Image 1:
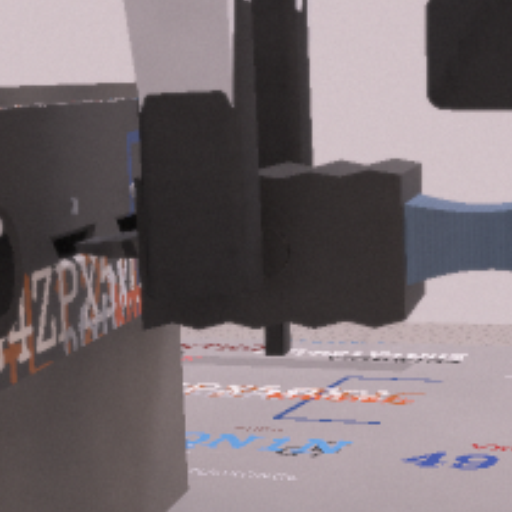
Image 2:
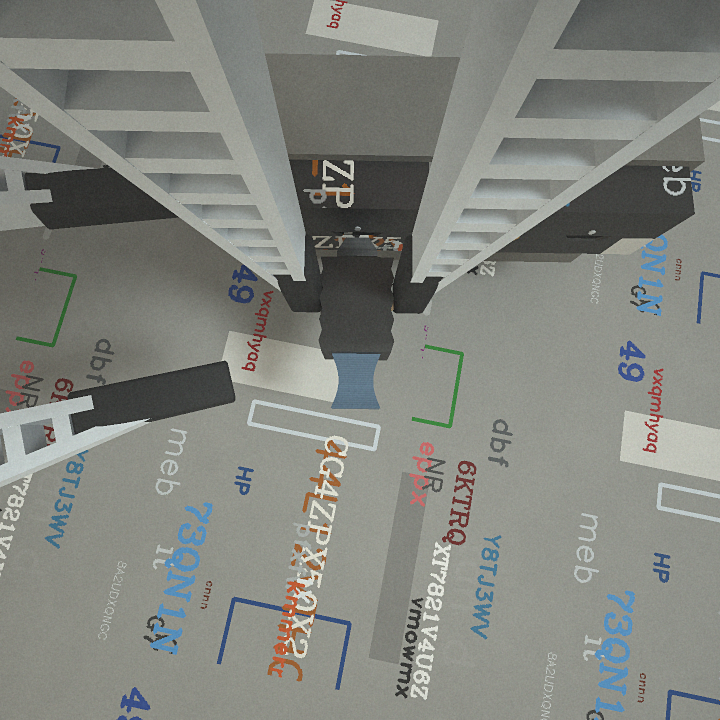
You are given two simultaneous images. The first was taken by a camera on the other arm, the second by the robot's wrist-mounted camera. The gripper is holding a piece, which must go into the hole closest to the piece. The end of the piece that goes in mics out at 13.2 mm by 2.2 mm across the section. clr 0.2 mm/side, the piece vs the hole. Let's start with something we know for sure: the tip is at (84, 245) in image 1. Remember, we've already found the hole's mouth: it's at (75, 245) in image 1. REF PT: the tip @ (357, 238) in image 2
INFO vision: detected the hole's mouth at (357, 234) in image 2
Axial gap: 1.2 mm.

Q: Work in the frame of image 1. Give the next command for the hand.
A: It's lined up and straight, so push it straight in.
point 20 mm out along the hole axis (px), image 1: (236, 242)
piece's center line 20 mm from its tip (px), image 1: (246, 241)
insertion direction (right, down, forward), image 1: [-0.97, 0.02, 0.25]
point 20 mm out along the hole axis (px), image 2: (356, 292)
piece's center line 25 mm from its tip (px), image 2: (356, 311)
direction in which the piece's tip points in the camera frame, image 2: [0.01, -0.99, 0.15]
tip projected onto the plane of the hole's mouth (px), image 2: (357, 234)
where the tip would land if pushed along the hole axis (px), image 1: (75, 245)
